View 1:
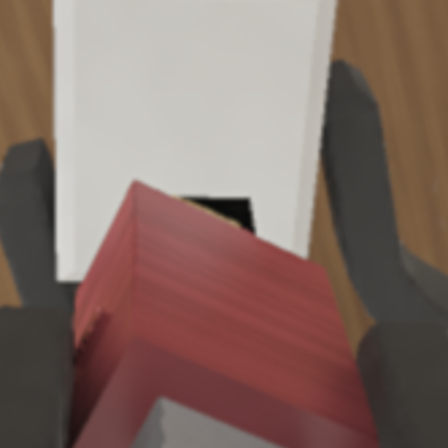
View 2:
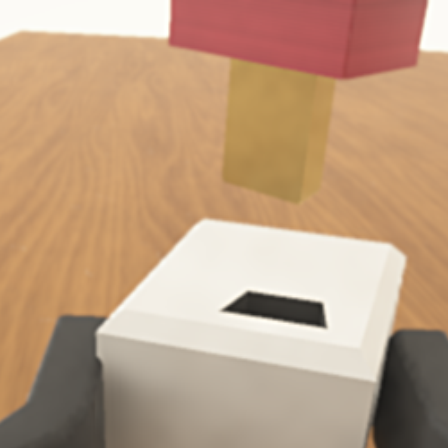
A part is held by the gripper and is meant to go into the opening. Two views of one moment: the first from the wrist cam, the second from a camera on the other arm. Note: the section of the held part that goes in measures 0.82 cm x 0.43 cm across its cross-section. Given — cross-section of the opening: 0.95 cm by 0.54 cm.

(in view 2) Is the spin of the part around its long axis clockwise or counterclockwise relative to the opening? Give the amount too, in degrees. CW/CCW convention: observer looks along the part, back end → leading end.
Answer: 24 deg clockwise
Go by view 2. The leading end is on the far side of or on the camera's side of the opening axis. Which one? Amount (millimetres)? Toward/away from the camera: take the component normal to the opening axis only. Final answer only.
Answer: 3 mm to the far side
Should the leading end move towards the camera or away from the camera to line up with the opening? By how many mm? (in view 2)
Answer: 3 mm towards
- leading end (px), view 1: (194, 230)
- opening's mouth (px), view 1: (210, 224)
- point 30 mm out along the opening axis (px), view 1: (225, 384)
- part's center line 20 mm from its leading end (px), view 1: (206, 338)
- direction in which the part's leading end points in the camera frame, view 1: [0.00, -0.56, 0.83]
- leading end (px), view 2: (275, 188)
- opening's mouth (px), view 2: (278, 307)
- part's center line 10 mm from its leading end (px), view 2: (289, 60)
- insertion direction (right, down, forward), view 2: [-0.03, 0.83, 0.55]
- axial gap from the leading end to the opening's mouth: 9 mm
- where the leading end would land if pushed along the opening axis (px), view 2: (265, 290)
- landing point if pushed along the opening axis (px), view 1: (192, 190)
